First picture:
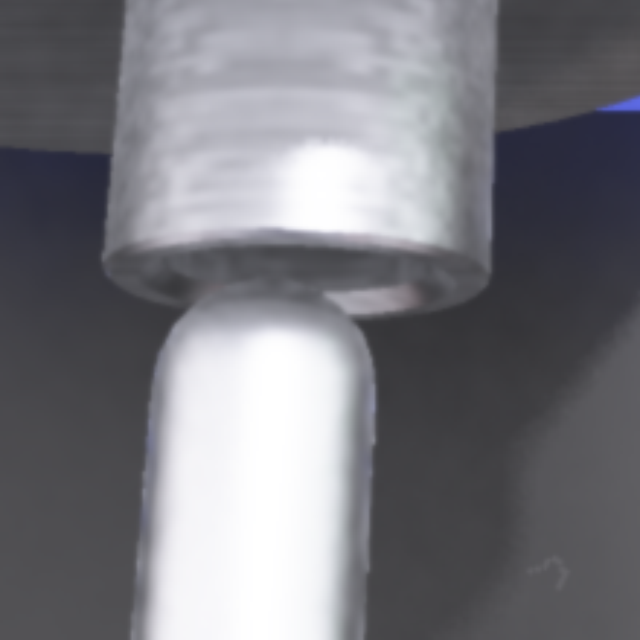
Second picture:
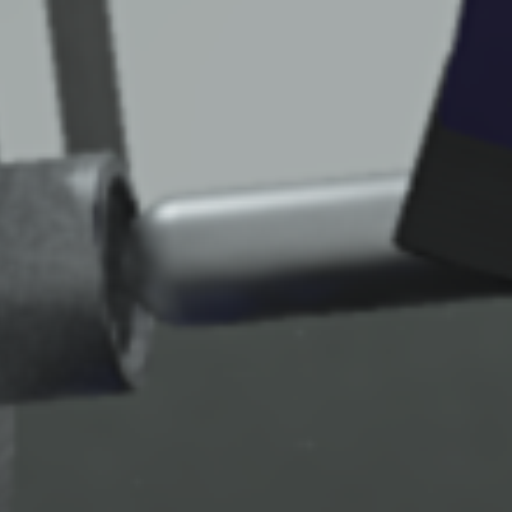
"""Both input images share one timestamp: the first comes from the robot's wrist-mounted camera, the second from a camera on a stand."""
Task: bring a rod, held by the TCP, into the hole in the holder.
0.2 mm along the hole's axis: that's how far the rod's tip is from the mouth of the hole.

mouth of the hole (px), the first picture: [297, 282]
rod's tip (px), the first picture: [271, 282]
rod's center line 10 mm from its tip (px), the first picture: [258, 476]
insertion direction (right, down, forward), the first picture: [0.00, -0.92, 0.39]
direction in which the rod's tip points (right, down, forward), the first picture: [0.00, -0.92, 0.39]
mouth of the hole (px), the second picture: [126, 271]
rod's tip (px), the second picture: [124, 267]
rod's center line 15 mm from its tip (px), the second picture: [302, 249]
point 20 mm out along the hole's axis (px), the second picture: [362, 248]
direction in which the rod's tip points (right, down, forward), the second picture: [-0.99, 0.10, 0.03]
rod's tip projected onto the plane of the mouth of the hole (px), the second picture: [122, 267]
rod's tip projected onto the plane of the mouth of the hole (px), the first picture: [271, 279]

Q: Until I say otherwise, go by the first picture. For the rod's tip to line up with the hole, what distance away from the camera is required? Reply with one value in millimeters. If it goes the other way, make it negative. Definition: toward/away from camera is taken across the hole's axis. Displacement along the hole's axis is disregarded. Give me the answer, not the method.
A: 0.4

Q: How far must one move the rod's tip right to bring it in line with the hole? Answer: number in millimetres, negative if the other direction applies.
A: 1.4

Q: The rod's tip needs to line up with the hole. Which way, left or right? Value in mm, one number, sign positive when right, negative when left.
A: 1.4

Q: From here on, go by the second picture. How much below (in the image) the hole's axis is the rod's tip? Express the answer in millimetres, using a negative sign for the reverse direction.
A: -0.4
